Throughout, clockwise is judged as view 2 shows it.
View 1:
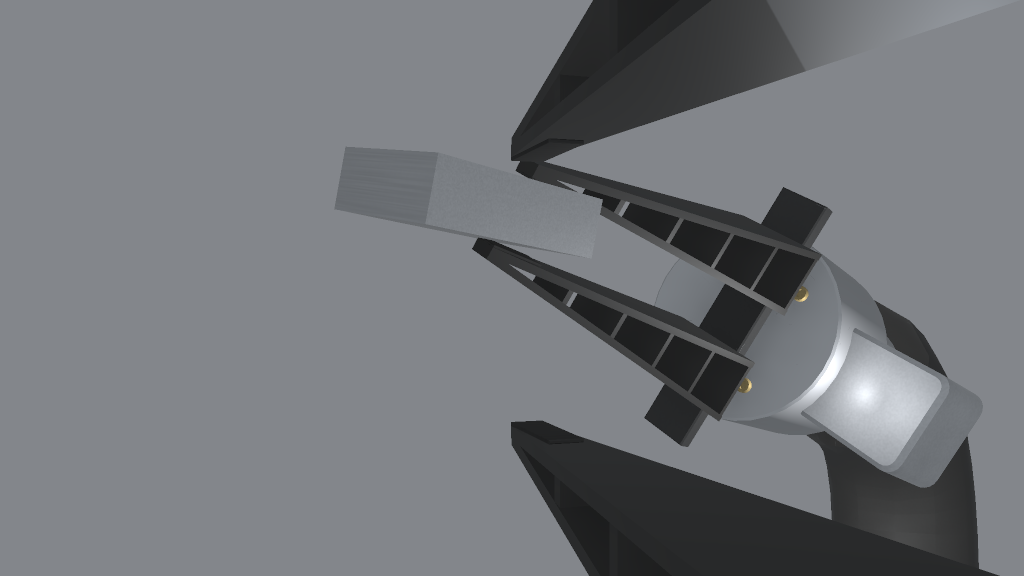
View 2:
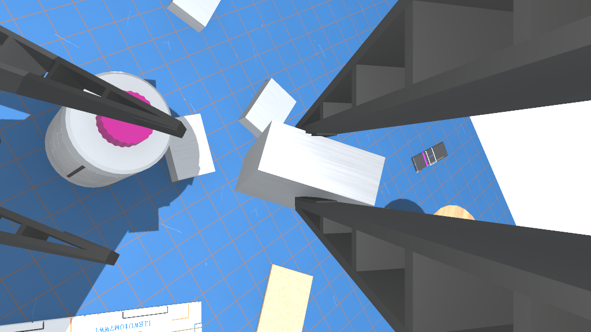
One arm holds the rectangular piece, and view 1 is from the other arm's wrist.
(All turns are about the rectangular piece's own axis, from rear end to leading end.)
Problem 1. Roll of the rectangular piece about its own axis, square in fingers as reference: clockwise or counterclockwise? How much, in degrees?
clockwise, 17°
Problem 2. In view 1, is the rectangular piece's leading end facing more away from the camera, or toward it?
toward
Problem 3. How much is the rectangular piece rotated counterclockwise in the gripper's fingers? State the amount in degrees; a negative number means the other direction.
-17
